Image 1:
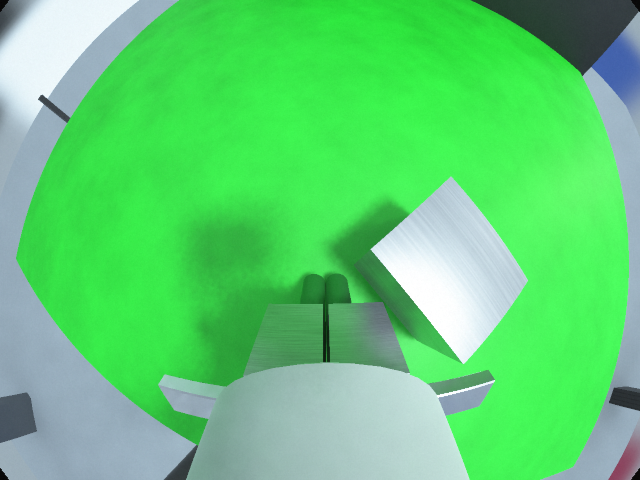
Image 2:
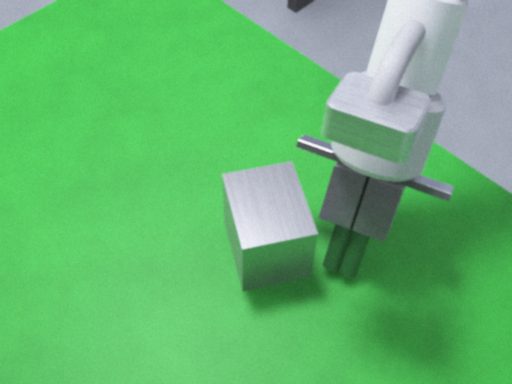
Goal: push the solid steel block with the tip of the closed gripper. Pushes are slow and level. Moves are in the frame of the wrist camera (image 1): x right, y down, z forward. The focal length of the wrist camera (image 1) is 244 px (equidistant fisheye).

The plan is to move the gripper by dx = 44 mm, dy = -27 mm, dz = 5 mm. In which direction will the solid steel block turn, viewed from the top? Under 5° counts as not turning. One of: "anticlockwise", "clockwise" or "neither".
clockwise

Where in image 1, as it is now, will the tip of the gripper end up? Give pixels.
(398, 238)

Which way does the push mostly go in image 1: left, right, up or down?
right
